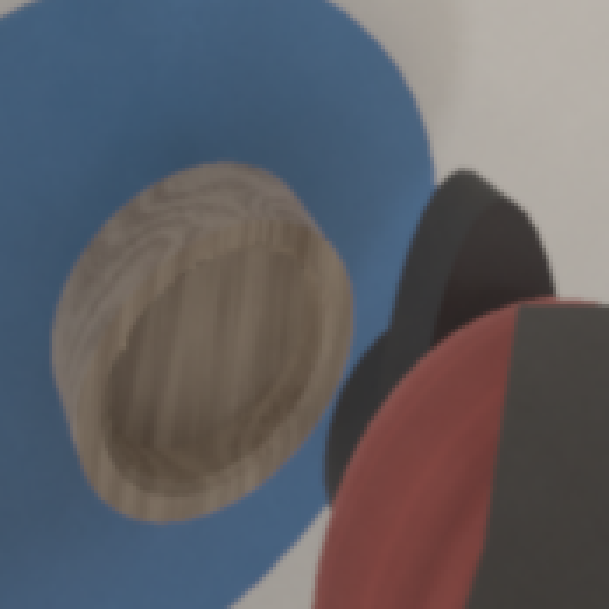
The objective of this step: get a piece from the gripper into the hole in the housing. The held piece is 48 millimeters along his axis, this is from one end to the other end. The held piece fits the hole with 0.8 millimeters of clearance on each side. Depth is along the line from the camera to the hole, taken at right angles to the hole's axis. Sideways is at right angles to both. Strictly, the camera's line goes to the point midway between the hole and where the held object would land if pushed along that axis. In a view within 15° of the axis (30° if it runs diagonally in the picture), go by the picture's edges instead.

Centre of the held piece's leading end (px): (425,421)
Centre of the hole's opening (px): (224,367)
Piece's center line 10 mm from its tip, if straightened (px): (467,483)
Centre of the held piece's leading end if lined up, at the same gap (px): (289,498)
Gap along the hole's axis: 22.3 mm
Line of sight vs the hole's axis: 39.2°
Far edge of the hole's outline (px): (271,443)
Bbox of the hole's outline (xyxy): [111, 253, 327, 487]
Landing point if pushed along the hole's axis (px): (347,308)

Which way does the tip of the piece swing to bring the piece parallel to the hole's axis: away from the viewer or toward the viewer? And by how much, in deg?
Toward, 8.4°
